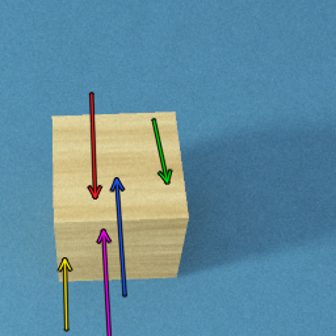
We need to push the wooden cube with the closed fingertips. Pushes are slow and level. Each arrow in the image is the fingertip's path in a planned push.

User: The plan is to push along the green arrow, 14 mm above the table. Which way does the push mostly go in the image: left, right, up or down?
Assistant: down

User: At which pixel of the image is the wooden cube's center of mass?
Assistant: (115, 198)

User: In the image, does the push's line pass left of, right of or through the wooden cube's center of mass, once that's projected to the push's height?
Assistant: Right of it

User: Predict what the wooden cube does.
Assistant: It slides, and turns clockwise by about 35° (seen from above).
